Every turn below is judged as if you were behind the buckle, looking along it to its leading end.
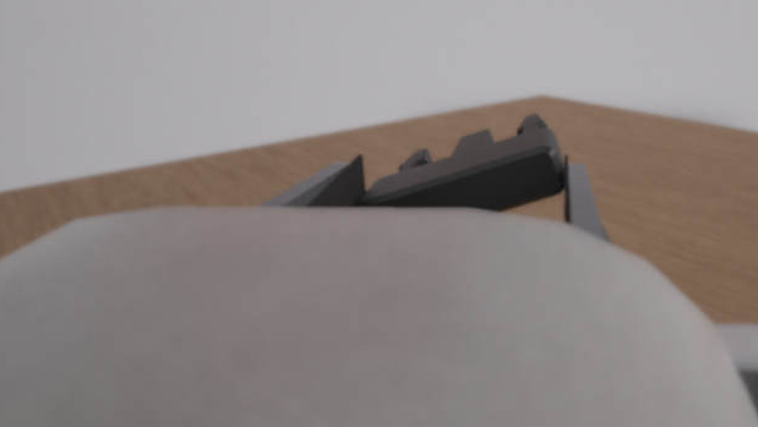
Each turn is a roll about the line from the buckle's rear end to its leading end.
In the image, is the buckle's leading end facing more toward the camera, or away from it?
away
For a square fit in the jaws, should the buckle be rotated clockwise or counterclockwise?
clockwise
